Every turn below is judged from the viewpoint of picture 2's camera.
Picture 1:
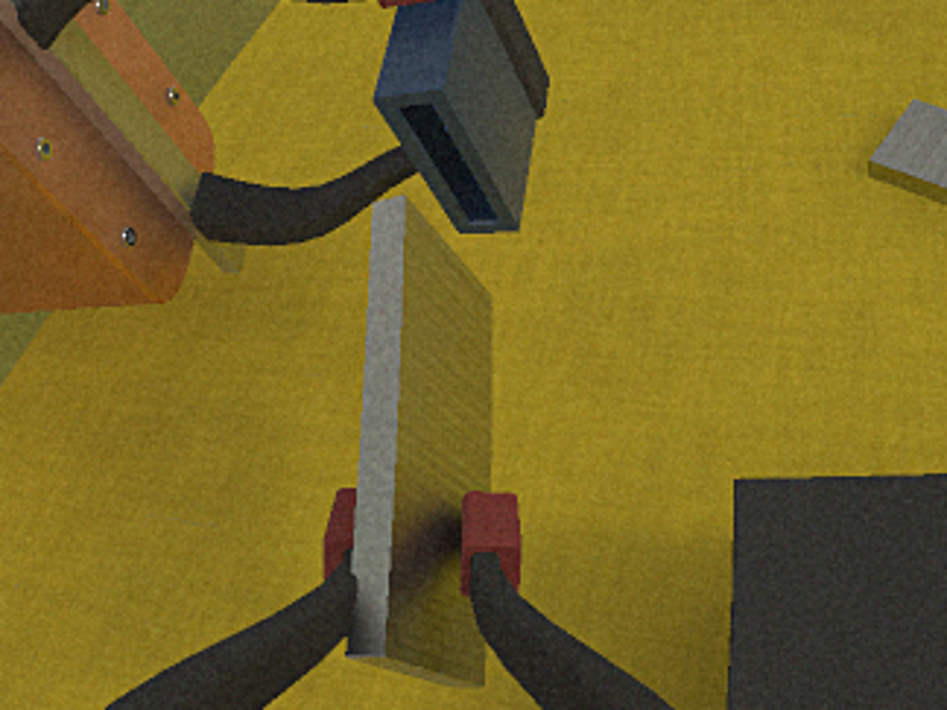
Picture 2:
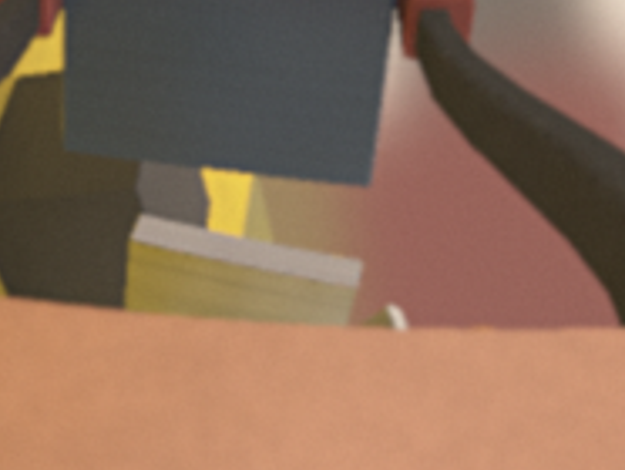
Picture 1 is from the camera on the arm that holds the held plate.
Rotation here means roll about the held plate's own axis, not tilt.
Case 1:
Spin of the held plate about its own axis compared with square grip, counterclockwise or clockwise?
Clockwise
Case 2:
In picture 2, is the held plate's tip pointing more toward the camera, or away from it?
Toward
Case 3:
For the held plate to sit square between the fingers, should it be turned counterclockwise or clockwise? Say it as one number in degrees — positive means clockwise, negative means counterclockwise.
-23.9
